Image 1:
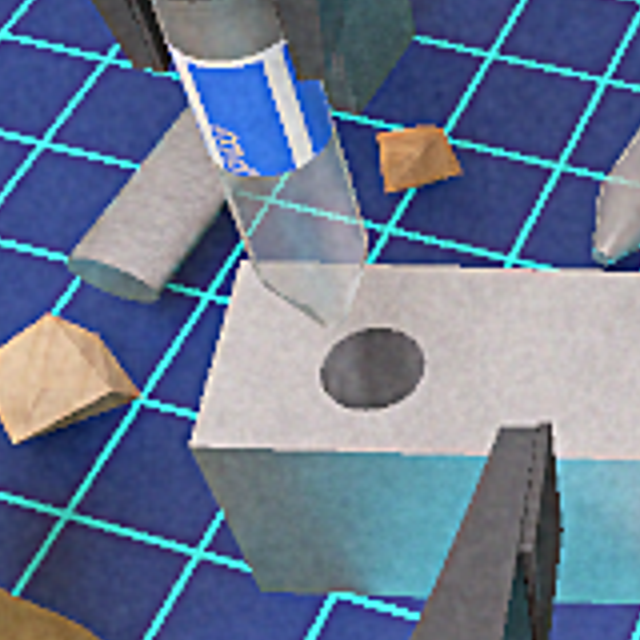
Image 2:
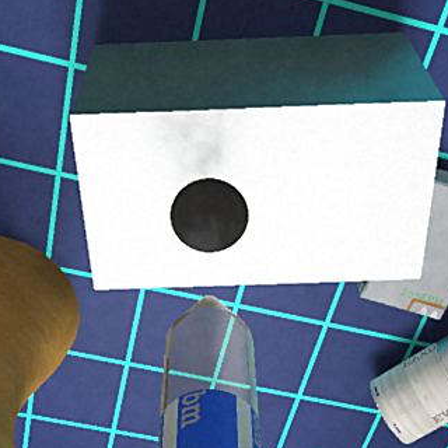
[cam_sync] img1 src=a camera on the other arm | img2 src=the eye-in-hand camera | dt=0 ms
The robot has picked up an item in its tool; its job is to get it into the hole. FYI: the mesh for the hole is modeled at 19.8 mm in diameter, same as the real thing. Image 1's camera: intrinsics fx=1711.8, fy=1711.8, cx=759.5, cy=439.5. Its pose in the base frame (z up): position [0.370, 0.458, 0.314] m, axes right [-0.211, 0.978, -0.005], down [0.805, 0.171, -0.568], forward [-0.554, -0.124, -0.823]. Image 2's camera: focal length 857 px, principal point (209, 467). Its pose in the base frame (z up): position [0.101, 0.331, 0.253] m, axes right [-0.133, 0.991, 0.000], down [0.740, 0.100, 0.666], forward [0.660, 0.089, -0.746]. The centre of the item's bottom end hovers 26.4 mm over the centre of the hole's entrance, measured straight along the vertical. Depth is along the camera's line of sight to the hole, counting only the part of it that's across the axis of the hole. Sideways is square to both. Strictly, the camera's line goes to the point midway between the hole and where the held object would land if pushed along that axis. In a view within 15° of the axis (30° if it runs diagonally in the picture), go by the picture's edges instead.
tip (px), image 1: (332, 318)
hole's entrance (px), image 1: (372, 368)
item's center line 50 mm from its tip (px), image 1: (262, 109)
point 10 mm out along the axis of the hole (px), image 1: (362, 336)
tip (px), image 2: (209, 304)
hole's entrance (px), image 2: (209, 216)
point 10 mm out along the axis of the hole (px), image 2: (209, 235)
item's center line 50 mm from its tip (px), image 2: (209, 444)
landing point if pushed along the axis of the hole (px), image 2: (209, 250)
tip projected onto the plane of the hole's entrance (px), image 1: (362, 406)

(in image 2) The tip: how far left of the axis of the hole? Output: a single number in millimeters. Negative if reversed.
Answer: 0

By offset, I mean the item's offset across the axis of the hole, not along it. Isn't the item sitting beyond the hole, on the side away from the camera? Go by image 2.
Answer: Yes

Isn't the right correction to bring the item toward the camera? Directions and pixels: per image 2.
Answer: Yes
